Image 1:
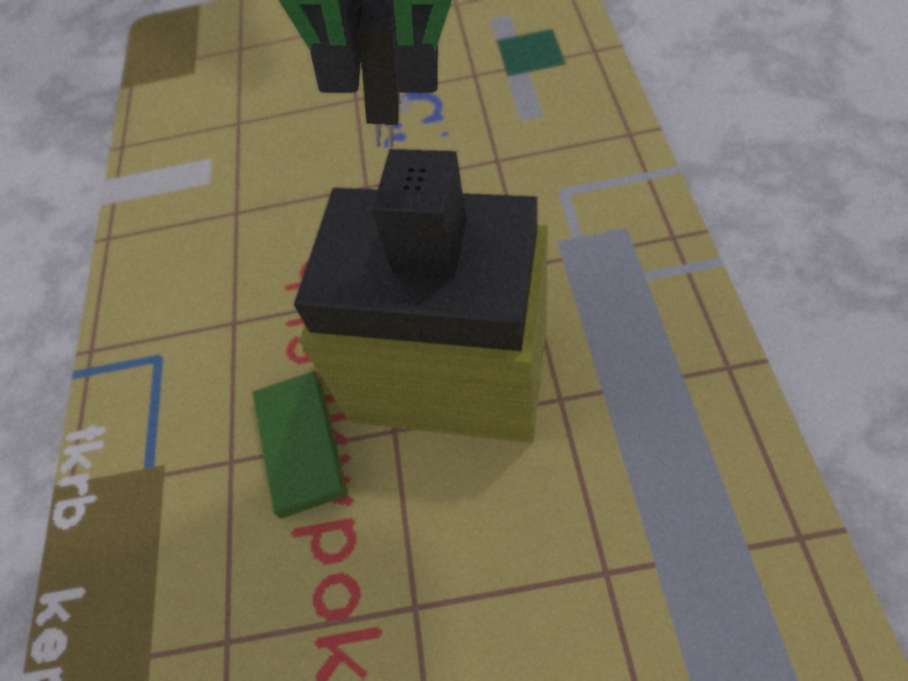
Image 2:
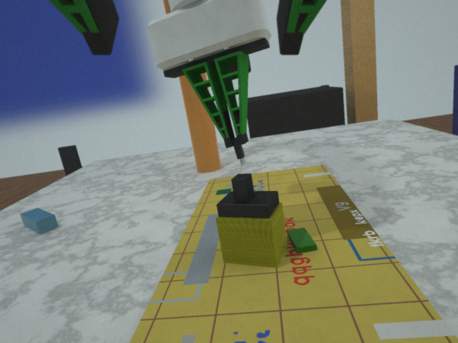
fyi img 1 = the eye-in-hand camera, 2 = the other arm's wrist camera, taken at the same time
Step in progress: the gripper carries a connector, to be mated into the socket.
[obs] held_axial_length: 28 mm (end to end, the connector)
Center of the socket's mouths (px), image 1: (414,178)
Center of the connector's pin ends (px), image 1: (385,136)
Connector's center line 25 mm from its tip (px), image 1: (379,25)
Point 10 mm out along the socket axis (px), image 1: (406,143)
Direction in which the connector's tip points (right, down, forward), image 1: [-0.04, 0.47, 0.88]
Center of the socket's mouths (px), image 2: (241,176)
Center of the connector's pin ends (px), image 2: (243,164)
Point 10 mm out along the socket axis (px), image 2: (240,166)
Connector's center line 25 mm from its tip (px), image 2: (236,140)
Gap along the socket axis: 12 mm
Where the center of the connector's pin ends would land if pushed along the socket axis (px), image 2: (245,175)
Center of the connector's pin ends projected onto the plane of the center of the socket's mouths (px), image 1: (396,179)
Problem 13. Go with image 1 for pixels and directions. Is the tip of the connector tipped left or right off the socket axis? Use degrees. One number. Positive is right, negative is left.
-9
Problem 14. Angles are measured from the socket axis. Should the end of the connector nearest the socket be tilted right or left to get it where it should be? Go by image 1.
right
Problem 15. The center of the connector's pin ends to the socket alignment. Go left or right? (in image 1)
Right
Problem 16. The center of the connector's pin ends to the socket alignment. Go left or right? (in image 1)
Right
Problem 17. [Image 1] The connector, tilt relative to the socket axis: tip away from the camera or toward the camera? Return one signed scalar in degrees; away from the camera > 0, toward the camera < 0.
4
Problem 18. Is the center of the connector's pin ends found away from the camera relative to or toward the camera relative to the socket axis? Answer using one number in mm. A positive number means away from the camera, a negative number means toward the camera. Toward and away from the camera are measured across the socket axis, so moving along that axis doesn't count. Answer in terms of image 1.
1
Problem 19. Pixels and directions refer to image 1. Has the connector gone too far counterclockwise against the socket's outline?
Yes
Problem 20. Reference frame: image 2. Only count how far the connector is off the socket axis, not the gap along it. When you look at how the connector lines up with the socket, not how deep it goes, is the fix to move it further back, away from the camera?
Yes
